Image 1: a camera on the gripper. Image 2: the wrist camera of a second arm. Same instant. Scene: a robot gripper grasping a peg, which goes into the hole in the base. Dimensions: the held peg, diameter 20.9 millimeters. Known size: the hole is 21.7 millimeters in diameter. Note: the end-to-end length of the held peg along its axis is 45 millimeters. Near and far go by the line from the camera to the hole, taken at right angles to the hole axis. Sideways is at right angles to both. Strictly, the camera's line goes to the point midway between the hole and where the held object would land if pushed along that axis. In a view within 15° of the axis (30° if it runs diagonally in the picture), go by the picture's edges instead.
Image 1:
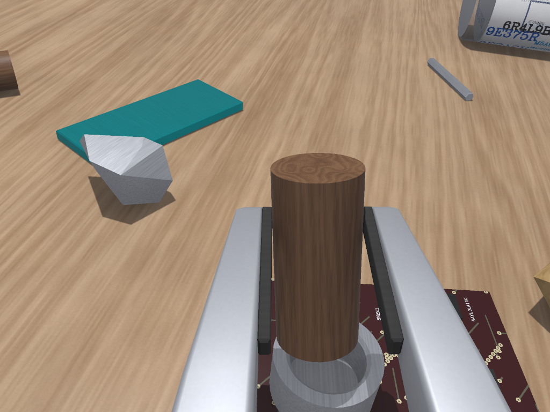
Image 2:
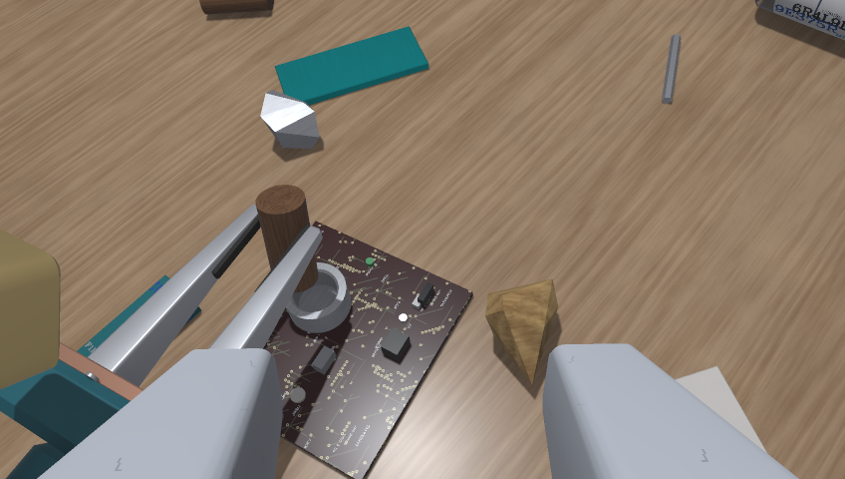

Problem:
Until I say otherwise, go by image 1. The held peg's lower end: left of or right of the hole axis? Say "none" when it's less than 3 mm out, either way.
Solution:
Left
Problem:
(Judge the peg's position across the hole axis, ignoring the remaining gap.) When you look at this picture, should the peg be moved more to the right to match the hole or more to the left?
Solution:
right
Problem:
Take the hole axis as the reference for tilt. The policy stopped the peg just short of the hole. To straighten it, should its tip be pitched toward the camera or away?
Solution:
Its tip should be pitched away from the camera.
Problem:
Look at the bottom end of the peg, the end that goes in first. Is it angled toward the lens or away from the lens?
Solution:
toward
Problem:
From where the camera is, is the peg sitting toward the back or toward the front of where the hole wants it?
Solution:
front
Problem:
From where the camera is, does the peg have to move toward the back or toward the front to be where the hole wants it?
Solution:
back
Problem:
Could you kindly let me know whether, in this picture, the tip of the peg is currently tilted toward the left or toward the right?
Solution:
The tip is tilted toward the right.
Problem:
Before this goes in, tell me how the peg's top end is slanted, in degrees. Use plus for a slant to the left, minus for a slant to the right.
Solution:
+10°
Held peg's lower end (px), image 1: (317, 334)
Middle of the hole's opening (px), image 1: (328, 355)
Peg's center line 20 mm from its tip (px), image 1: (317, 266)
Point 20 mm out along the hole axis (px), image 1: (339, 308)
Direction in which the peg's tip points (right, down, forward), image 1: [0.03, 0.92, 0.39]
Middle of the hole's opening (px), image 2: (314, 290)
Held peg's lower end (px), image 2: (295, 277)
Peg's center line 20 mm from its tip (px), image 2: (289, 244)
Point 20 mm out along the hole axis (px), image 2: (305, 268)
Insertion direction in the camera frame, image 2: [0.08, 0.55, 0.83]
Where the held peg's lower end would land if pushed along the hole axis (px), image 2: (302, 290)
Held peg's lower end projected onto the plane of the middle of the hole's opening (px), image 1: (311, 363)
